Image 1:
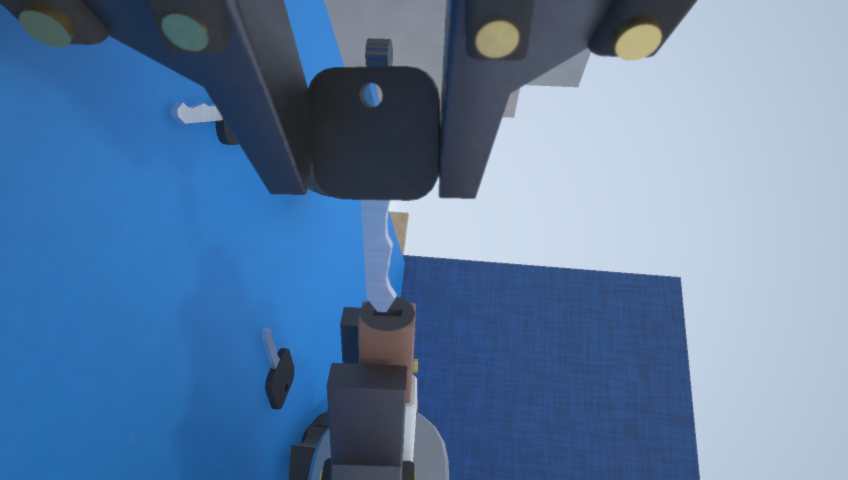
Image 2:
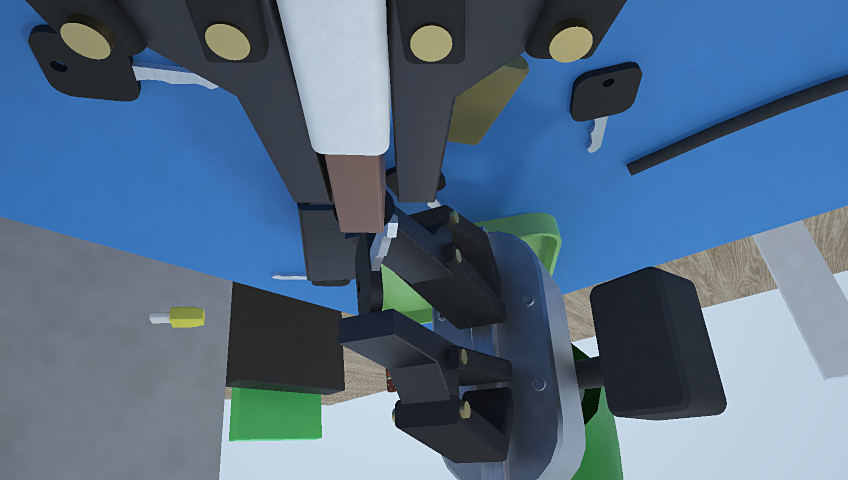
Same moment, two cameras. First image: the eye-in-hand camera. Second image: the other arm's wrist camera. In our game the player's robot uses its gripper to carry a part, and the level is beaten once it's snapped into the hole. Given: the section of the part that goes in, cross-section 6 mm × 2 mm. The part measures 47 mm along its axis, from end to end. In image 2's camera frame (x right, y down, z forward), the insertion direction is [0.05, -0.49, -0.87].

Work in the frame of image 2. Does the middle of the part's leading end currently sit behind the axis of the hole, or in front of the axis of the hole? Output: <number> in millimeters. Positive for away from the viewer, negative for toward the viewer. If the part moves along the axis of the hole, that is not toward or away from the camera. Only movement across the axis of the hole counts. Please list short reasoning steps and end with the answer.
Image 2: tip at (392, 219), hole at (363, 206)
Image 1: tip at (382, 309), hole at (387, 312)
Let g be the gap along the axis, d the offset away from image 2's camera, and s the offset to the right in image 2
s ≈ 5.7 mm
In image 2 it looks 3.2 mm out along the axis: 0.56 g - 0.83 d + 0.05 s = 3.2
In image 1 it looks 0.6 mm out along the axis: 0.77 g + 0.1 d - 0.63 s = 0.6
Solving: g = 5.4 mm, d = 0.1 mm
Answer: 0.1
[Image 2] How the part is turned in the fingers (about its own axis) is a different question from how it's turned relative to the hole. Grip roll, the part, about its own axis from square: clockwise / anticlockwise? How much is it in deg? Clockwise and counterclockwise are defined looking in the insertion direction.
clockwise, 7°
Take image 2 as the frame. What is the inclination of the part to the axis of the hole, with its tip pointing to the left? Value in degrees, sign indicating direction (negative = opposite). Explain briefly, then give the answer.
Tip at (392, 219)
30 mm back along its center line: (370, 271)
If it were straight, that would be at (394, 279)
The difference has a component of 22.9 px to the left
At about 3.8 px/mm, that's 22.9 / 3.8 = 6.0 mm
Its back end leans asin(6.0 / 30) = 12° that way, so its tip points to the right
Answer: -12
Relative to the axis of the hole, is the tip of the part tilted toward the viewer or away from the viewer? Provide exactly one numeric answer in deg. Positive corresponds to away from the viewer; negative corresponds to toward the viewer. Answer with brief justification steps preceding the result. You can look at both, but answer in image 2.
Tip at (392, 219)
30 mm back along its center line: (370, 271)
If it were straight, that would be at (394, 279)
The difference has a component of 8.9 px away from the viewer
At about 3.43 px/mm, that's 8.9 / 3.43 = 2.6 mm
Its back end leans asin(2.6 / 30) = 5° that way, so its tip points toward the viewer
Answer: -5
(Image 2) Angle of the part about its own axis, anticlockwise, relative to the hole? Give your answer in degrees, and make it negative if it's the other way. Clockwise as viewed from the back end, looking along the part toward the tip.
-8
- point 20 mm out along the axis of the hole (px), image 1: (389, 234)
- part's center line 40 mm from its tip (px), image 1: (373, 106)
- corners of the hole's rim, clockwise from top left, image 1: (373, 308), (402, 309), (401, 316), (372, 315)
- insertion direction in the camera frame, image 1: [-0.05, 0.86, 0.51]
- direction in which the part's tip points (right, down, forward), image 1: [0.01, 0.95, 0.32]
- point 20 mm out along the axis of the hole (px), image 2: (369, 254)
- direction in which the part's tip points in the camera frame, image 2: [0.25, -0.42, -0.87]
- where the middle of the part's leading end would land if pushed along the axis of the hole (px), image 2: (392, 204)
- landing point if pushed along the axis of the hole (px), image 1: (382, 329)
